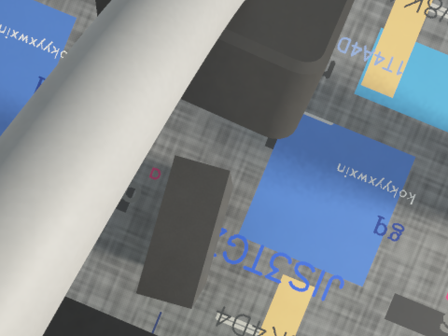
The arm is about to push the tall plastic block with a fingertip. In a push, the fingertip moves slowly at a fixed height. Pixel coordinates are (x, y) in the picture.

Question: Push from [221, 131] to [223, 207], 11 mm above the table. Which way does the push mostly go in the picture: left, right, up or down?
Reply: down

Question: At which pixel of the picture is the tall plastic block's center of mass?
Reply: [192, 231]

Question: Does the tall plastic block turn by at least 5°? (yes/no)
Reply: yes
